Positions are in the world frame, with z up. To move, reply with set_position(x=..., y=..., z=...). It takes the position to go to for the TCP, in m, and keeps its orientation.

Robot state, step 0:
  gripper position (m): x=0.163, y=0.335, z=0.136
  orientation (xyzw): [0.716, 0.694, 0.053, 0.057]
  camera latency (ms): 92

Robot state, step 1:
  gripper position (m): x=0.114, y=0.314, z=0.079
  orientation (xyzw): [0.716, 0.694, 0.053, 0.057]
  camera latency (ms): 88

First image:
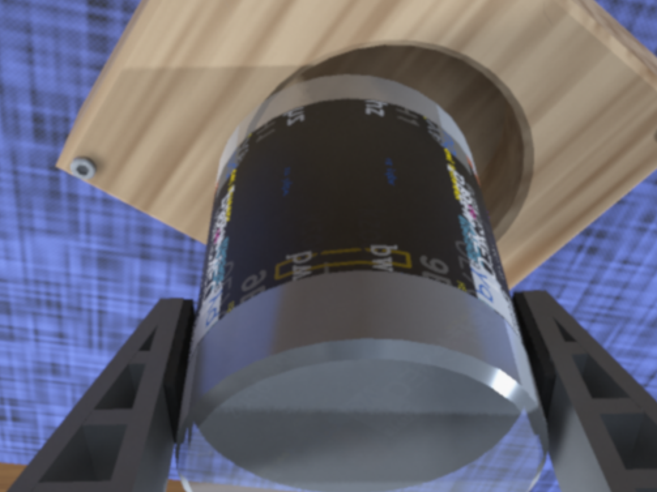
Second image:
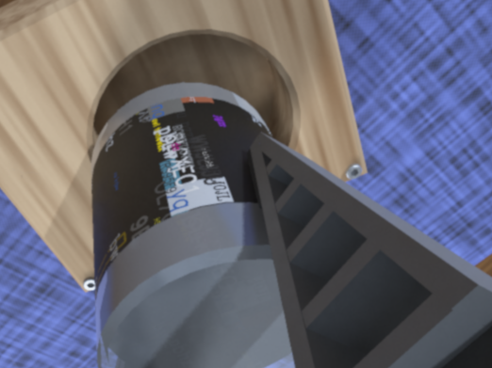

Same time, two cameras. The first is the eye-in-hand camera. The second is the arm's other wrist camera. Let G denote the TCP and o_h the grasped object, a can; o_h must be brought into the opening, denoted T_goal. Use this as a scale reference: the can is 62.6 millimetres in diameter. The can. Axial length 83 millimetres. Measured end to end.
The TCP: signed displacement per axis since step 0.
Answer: x=-0.049, y=-0.021, z=-0.057
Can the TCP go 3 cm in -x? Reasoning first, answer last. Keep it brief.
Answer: Now at x=0.114, y=0.314, z=0.079
Move by x=-0.030, y=0.000, z=0.000
x: 0.114 - 0.030 = 0.084
y: 0.314 + 0.000 = 0.314
z: 0.079 + 0.000 = 0.079
=> set_position(x=0.084, y=0.314, z=0.079)
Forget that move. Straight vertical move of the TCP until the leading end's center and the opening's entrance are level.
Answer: set_position(x=0.114, y=0.314, z=0.076)
